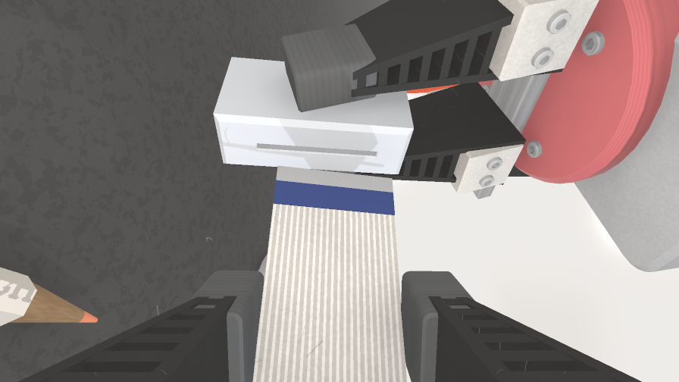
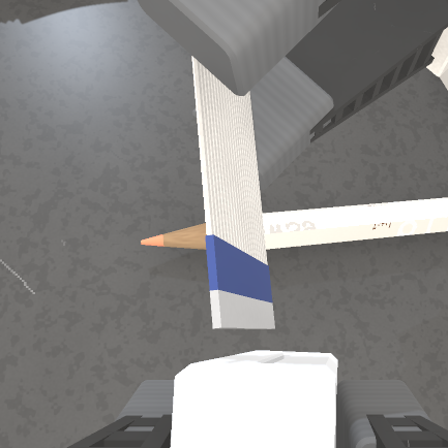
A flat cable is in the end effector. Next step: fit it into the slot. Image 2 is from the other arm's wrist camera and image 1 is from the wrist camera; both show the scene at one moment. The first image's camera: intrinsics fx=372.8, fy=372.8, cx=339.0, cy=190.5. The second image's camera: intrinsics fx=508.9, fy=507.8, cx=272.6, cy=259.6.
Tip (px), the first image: (335, 173)
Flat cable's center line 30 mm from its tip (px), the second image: (229, 113)
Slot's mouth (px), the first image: (317, 150)
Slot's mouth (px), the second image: (278, 357)

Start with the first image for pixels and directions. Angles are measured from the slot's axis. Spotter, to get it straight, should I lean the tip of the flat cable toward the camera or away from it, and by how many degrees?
Away from the camera, 8°

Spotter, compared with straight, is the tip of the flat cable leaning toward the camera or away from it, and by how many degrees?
Toward the camera, 8°
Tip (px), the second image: (250, 328)

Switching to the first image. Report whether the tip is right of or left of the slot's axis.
Right

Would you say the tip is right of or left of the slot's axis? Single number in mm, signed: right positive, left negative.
5
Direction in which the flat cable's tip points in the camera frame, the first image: [0.01, -0.85, 0.52]
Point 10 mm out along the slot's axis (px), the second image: (281, 285)
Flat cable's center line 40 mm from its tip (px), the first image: (332, 355)

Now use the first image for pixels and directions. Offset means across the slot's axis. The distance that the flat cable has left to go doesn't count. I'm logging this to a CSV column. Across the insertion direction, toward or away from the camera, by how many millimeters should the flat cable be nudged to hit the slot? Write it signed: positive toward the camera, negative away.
4

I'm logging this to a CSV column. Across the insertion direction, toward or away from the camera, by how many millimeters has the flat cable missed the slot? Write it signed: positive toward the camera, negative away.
-4
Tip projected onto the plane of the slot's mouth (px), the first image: (335, 161)
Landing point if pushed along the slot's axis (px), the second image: (249, 357)
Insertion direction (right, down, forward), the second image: [-0.04, 0.99, -0.14]

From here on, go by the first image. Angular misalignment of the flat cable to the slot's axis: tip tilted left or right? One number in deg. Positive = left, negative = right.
-1
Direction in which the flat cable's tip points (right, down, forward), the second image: [0.10, 0.98, -0.16]

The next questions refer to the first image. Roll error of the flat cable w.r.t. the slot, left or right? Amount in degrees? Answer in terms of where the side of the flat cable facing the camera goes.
Right, 5°

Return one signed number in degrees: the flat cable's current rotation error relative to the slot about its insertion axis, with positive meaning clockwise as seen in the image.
5
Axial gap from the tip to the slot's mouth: 4 mm
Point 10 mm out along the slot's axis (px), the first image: (316, 182)

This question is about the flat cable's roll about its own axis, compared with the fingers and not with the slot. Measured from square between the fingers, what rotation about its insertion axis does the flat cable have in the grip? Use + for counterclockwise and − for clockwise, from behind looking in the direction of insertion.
-9°

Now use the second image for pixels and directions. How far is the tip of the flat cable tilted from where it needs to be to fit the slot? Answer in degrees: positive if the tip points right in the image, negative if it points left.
+8°

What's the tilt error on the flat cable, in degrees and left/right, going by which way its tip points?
8° right
